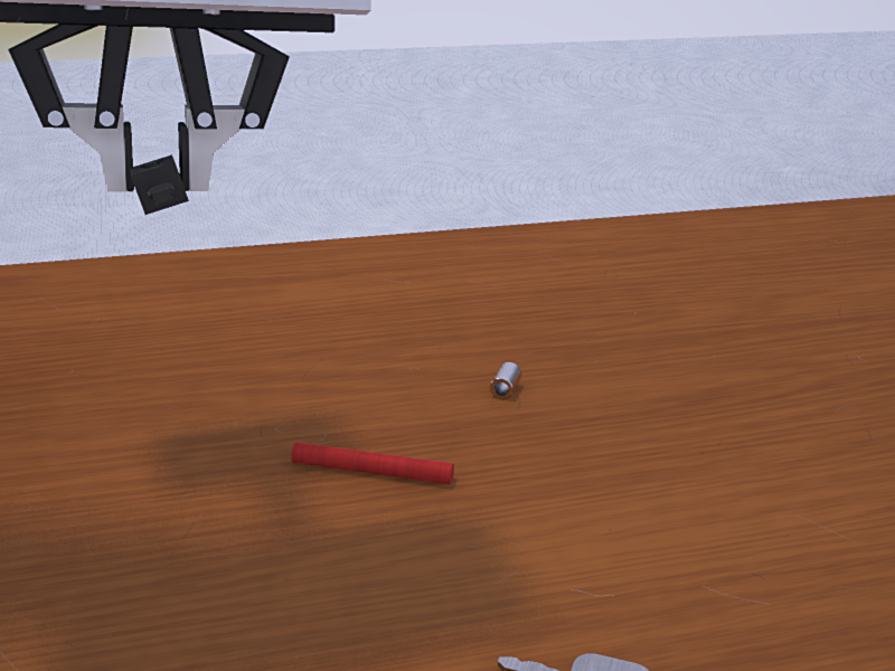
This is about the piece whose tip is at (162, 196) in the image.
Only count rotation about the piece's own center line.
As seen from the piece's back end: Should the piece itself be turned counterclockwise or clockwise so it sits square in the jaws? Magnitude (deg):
counterclockwise, 18°
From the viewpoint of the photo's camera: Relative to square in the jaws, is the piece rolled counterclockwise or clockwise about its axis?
counterclockwise
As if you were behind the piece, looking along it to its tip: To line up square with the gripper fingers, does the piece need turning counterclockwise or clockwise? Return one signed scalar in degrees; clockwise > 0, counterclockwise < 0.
-18
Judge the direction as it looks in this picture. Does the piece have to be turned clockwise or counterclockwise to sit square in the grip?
clockwise
